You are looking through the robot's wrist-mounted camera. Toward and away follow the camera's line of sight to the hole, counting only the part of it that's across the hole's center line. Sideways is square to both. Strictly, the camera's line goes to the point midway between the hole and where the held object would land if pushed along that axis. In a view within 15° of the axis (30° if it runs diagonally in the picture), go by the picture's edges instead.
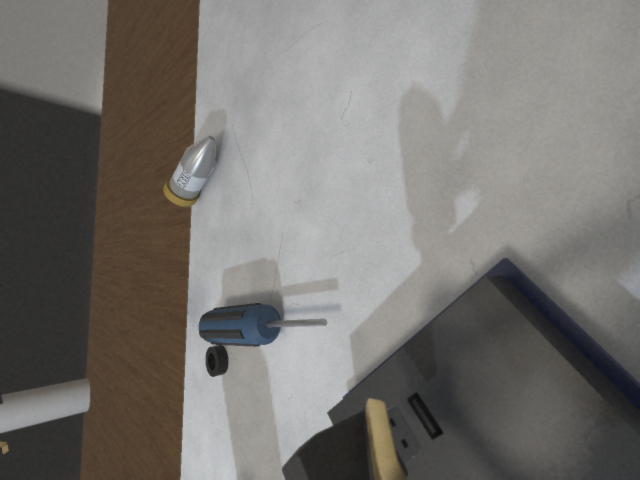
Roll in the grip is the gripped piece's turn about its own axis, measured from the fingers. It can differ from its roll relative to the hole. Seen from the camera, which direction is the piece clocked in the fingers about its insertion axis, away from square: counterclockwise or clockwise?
clockwise
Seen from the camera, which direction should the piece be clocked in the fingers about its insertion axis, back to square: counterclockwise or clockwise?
counterclockwise
